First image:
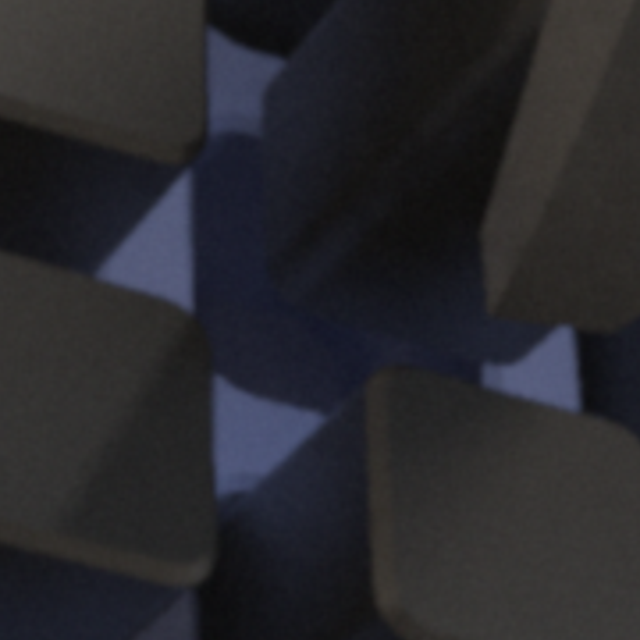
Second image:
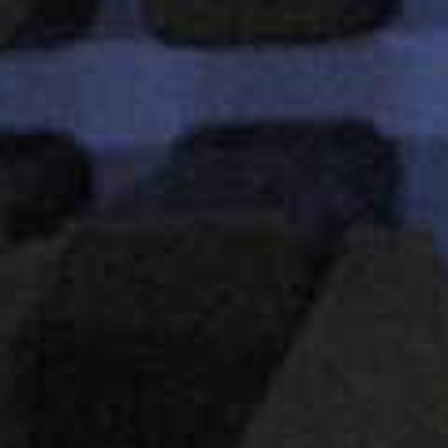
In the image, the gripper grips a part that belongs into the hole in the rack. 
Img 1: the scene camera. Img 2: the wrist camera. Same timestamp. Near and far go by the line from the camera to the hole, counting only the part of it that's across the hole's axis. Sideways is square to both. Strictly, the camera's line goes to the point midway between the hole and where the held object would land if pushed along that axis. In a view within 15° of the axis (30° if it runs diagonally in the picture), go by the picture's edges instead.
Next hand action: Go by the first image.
It's lined up and straight, so push it straight in.
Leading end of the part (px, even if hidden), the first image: (388, 226)
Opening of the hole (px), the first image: (343, 279)
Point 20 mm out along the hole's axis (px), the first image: (527, 94)
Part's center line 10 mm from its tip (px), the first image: (479, 133)
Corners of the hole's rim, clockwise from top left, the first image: (195, 108), (478, 191), (497, 455), (199, 373)
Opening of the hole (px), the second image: (282, 246)
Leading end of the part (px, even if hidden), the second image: (264, 258)
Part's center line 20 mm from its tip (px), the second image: (214, 311)
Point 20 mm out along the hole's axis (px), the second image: (236, 295)
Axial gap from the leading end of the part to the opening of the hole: 5 mm
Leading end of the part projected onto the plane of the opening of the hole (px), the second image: (275, 246)
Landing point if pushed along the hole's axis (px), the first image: (343, 271)

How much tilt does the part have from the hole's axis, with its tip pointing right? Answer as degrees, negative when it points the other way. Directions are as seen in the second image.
0
